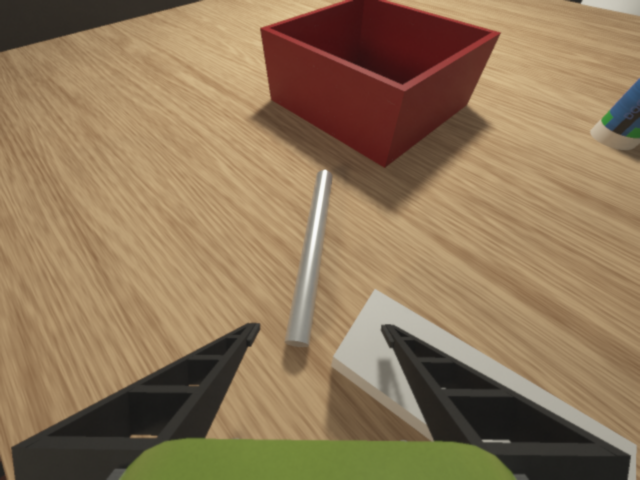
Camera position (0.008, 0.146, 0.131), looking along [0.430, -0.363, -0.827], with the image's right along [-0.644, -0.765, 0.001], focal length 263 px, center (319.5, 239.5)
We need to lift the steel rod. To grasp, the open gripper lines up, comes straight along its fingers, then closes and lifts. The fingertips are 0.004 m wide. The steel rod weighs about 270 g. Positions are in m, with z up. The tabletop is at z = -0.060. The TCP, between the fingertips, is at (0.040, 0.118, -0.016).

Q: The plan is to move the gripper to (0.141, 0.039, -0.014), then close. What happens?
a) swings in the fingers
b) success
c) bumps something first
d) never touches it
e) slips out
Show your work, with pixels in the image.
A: Open fingertips: (273, 167) and (354, 168)
Their height above the table: 0.046 m
Way in: clear.
Between the pads: nothing. They close 0.037 m short of it.
Answer: d

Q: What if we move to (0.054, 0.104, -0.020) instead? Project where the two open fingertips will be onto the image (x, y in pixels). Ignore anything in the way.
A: (269, 294) and (378, 295)

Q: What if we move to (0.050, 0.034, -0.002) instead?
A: (359, 222) and (462, 223)

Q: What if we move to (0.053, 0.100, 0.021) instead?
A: (263, 259) and (400, 260)
